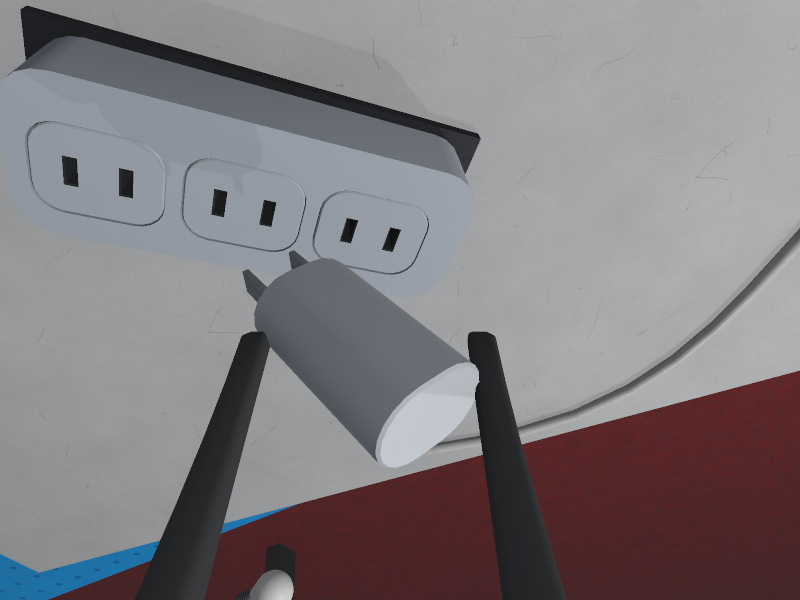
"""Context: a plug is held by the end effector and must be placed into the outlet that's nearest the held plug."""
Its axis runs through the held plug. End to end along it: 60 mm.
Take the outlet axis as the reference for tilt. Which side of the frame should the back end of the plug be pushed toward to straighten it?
Left
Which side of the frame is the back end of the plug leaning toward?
Right
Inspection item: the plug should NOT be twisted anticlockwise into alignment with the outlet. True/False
True
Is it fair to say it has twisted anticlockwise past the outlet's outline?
Yes
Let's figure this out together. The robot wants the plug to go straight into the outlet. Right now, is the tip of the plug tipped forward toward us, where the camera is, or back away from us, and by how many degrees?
Back away from us, 14 degrees.
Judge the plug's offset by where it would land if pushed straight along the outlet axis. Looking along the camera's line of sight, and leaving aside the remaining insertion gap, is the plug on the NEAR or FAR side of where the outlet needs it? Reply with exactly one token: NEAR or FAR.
FAR
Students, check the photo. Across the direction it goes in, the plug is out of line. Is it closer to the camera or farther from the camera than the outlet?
Farther
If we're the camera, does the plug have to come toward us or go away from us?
toward us
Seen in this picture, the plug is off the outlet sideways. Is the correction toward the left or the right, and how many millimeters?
Toward the left, 9.0 mm
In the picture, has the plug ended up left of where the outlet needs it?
No
